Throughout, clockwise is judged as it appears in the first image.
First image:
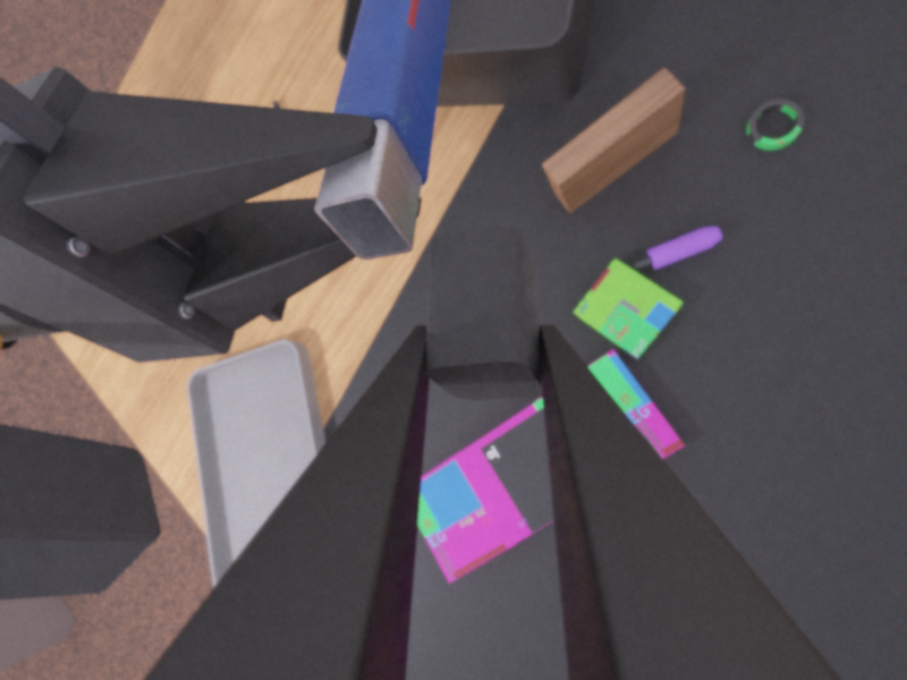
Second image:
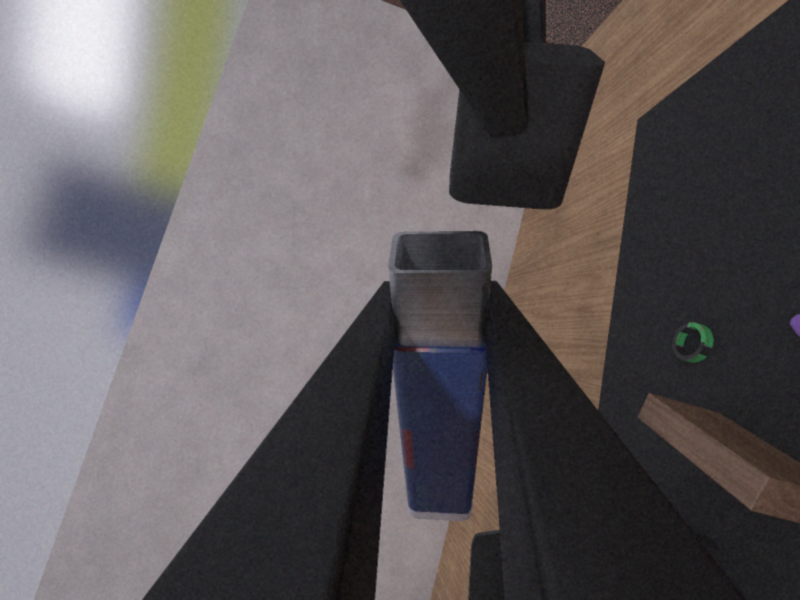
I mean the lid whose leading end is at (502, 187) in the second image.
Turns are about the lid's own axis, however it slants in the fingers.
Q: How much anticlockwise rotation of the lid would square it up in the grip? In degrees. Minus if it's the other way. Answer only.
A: -16
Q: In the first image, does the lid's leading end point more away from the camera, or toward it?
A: away
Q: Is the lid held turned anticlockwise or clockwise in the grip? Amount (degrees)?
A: 16 degrees anticlockwise
